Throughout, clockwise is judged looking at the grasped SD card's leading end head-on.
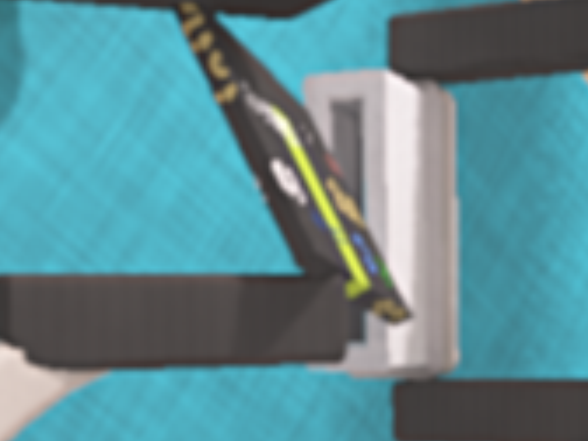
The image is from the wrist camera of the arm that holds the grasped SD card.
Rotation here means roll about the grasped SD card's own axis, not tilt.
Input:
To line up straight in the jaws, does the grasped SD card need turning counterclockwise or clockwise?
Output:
counterclockwise
